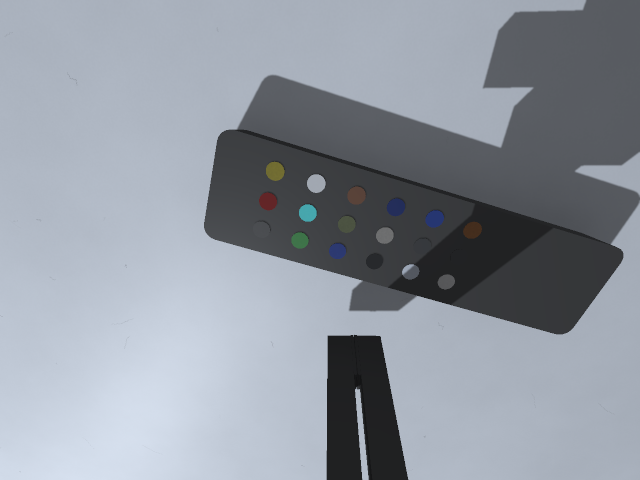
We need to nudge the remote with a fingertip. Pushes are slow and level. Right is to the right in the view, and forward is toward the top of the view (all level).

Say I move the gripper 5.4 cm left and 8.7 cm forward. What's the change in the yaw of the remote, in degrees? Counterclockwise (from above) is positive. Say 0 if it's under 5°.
-21
